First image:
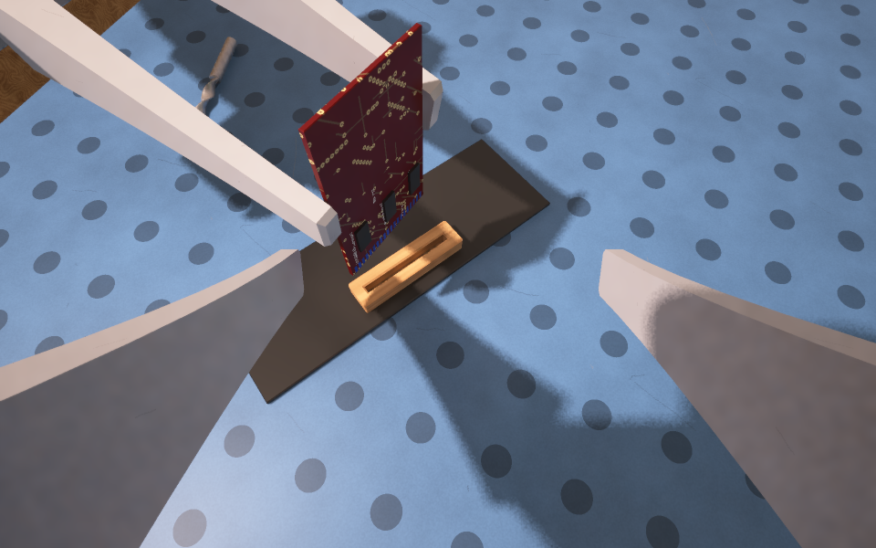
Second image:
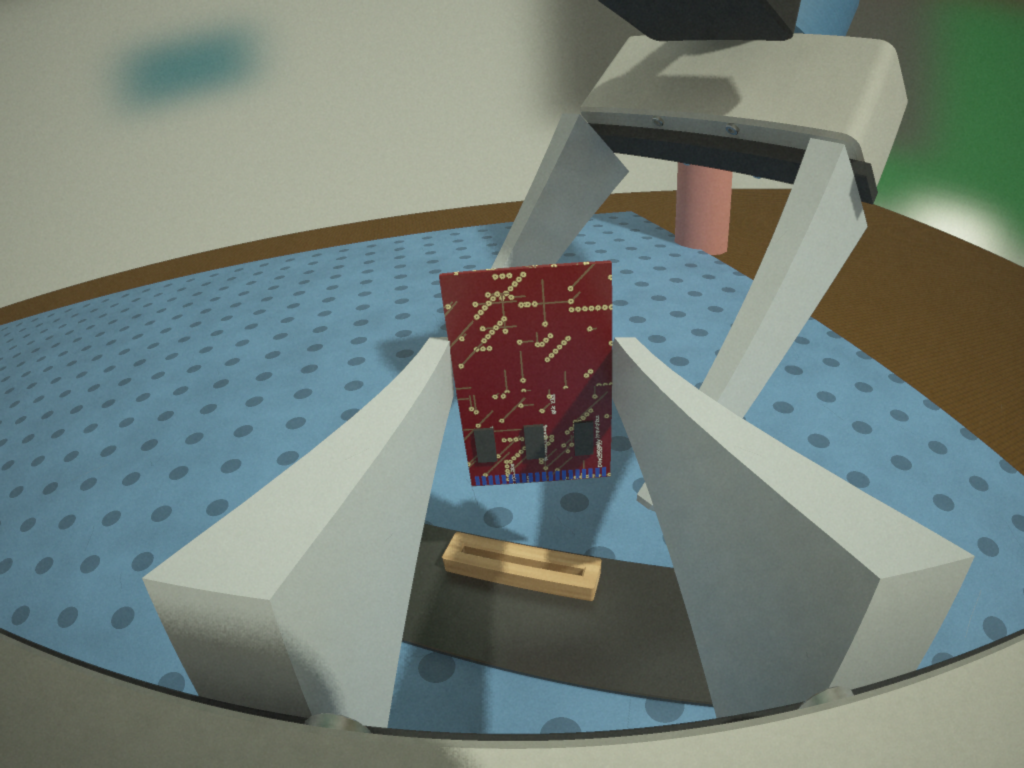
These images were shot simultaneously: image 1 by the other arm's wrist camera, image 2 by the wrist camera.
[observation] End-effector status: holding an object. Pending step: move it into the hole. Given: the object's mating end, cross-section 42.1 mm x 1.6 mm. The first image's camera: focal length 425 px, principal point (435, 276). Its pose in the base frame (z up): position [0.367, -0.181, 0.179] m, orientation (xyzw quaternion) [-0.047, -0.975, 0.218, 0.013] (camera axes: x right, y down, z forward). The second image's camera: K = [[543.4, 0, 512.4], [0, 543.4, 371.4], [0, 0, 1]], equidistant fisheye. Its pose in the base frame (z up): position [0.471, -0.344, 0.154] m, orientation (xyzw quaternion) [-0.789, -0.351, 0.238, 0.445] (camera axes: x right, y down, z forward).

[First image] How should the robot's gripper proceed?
Twist the object 18° clockwise, as seen from its upper end. Move the object 5.6 mm right and 5.7 mm away from the camera. Then push it straight in.
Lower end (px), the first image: (388, 232)
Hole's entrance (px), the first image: (406, 261)
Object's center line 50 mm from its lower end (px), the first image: (373, 129)
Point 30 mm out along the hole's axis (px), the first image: (402, 225)
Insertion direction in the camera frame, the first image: [-0.01, 0.43, 0.90]
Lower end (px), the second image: (540, 480)
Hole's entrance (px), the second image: (520, 559)
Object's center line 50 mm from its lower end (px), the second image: (530, 329)
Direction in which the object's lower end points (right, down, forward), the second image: [0.08, 0.87, 0.48]
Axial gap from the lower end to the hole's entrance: 36.2 mm
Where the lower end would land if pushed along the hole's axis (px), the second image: (544, 558)
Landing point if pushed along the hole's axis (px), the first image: (396, 275)
